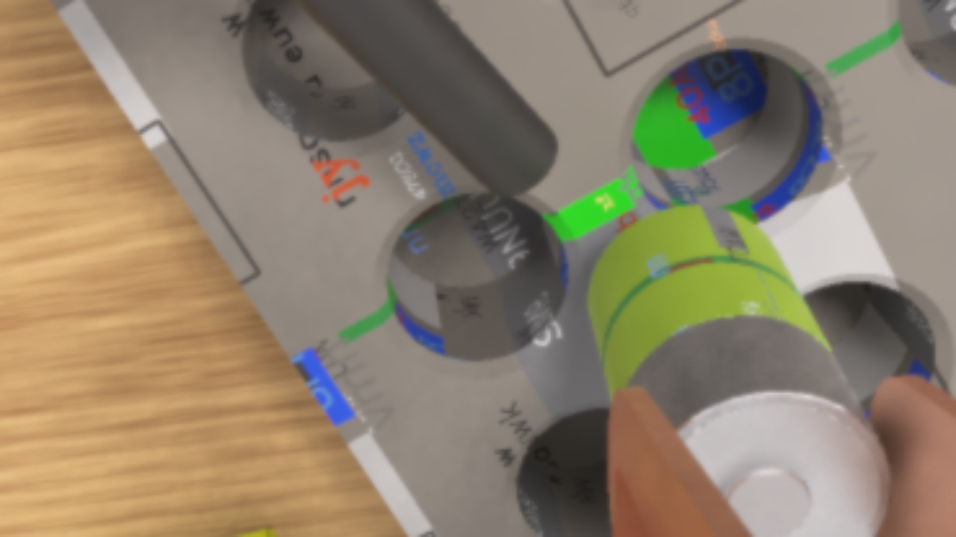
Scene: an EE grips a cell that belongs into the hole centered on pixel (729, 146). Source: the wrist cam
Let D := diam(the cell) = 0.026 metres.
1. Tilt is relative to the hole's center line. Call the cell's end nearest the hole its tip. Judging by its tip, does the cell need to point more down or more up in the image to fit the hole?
down

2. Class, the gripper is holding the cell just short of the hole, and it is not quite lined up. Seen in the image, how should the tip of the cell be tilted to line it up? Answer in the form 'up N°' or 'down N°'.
down 4°

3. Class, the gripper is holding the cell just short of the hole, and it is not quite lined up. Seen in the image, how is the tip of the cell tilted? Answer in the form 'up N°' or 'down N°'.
up 4°

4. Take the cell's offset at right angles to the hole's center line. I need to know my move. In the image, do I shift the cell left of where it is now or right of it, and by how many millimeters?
Right of it, 7 mm

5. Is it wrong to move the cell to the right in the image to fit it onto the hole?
No

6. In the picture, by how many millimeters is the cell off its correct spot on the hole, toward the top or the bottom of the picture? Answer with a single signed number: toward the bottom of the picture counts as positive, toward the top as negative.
+16 mm
